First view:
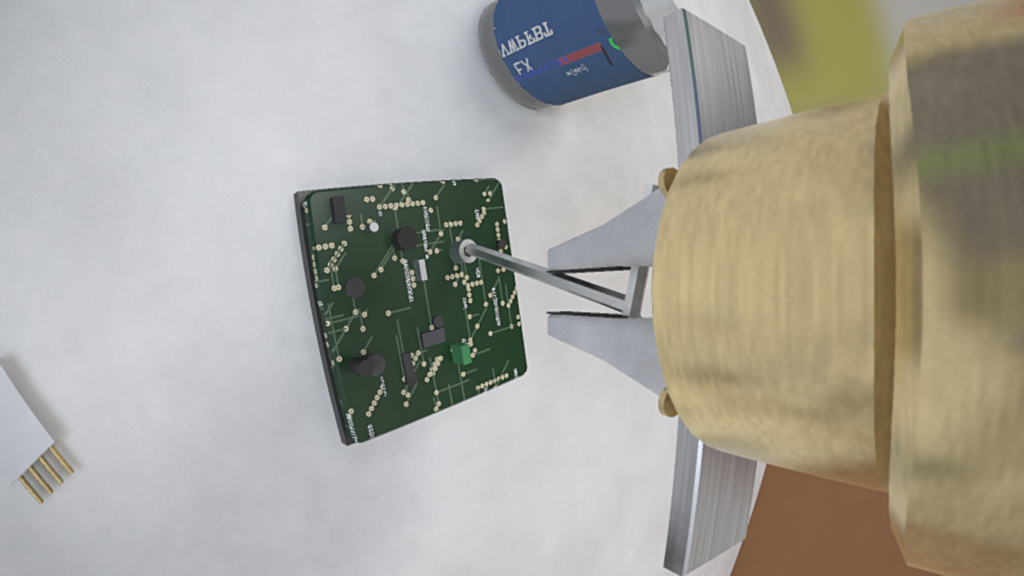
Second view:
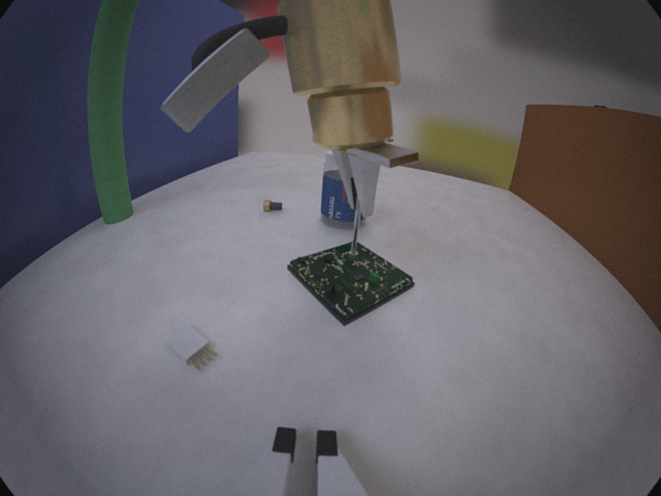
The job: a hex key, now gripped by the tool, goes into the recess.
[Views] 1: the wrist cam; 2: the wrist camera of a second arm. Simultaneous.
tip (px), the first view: (470, 248)
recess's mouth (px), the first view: (468, 250)
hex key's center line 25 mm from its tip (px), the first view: (506, 261)
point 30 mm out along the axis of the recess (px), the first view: (528, 244)
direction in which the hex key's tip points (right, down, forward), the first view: [-0.54, -0.24, 0.81]
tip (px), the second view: (353, 251)
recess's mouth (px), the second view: (353, 252)
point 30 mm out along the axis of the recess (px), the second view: (357, 224)
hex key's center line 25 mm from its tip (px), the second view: (355, 232)
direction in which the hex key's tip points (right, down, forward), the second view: [-0.02, 0.68, 0.73]
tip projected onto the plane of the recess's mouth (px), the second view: (353, 252)
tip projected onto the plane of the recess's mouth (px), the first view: (468, 249)
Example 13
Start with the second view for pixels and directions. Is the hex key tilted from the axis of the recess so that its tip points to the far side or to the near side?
far side
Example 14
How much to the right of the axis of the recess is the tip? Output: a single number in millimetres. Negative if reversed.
-0.3
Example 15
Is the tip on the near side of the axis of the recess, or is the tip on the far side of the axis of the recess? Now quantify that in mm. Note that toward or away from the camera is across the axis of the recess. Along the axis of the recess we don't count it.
far side, 0.6 mm
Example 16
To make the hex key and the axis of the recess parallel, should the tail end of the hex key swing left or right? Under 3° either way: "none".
none
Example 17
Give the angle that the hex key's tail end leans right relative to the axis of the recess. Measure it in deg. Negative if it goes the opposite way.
0
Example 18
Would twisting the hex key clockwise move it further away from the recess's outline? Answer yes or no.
Yes
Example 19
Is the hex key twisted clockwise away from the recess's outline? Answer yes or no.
Yes
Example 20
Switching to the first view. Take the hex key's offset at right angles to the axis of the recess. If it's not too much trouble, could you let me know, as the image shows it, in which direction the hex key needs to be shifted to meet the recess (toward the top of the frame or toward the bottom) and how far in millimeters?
Toward the bottom of the frame, 0.7 mm
